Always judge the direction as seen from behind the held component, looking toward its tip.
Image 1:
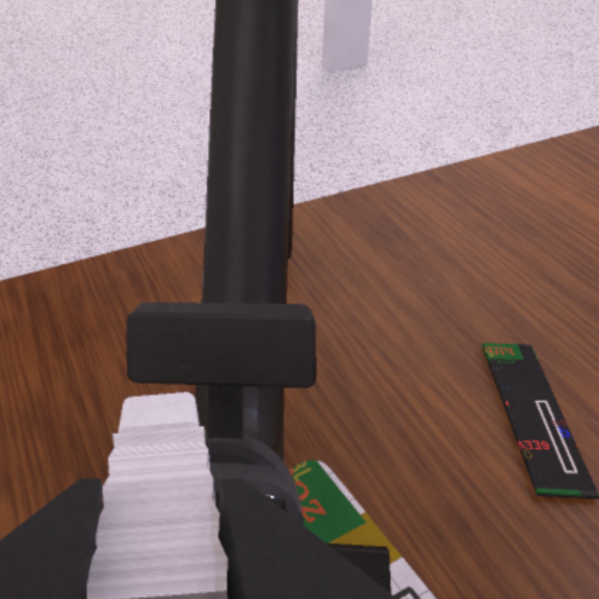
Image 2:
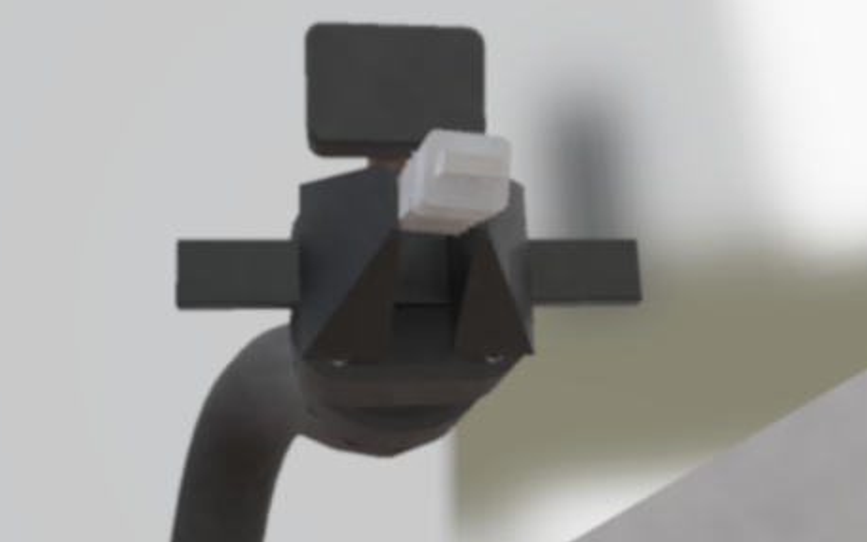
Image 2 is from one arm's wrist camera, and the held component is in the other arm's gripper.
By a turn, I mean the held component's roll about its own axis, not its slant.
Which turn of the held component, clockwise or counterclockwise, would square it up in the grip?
Clockwise
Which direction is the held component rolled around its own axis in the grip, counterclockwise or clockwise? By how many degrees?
Counterclockwise, 5°
